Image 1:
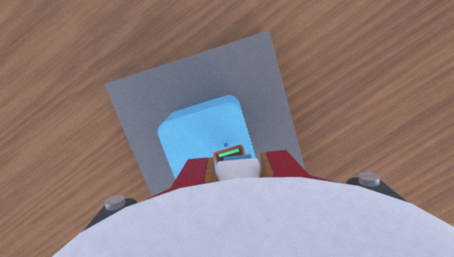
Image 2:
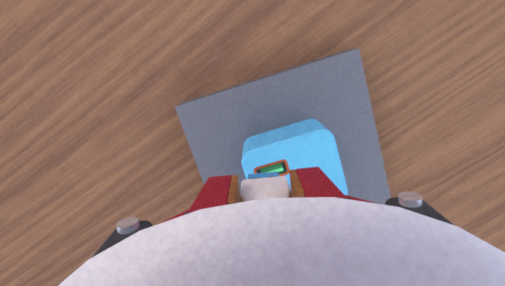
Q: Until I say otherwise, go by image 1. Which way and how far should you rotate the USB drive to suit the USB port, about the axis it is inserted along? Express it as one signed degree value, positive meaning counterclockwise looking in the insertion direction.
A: +12°
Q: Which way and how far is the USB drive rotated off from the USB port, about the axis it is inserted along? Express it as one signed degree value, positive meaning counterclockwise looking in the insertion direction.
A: -12°
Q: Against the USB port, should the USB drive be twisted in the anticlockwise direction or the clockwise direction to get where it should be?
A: anticlockwise
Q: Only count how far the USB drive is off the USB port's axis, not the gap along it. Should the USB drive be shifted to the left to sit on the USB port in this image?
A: Yes
